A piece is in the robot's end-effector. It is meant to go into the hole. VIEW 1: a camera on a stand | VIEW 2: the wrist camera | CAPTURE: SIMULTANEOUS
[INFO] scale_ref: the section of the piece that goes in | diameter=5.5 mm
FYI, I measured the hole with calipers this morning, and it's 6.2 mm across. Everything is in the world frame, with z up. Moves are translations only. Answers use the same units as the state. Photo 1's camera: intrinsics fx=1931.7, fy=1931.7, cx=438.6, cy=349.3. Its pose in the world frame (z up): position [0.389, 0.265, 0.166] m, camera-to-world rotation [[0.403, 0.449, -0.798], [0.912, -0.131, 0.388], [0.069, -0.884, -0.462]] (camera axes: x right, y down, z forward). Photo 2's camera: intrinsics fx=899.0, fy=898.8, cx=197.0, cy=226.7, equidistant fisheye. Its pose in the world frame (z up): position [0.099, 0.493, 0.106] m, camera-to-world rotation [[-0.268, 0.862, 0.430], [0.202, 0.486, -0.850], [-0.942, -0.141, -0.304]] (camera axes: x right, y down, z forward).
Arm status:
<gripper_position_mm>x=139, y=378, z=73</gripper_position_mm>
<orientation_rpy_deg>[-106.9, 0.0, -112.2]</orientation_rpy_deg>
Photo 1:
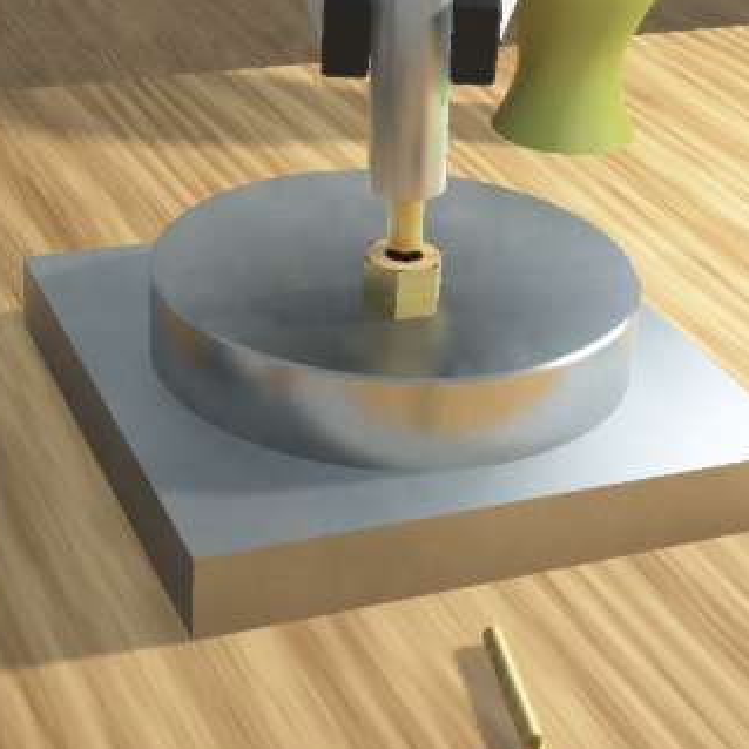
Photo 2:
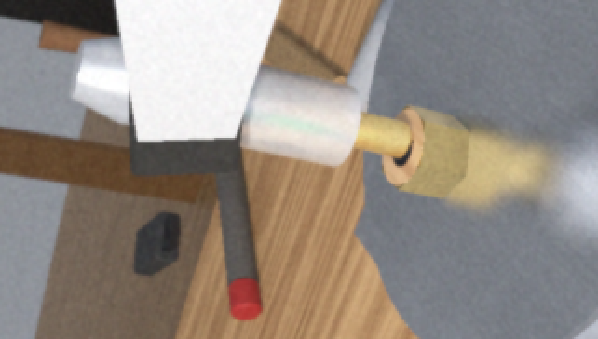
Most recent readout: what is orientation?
[-106.9, 0.0, -112.2]

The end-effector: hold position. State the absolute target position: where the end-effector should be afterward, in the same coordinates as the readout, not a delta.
x=139, y=378, z=73
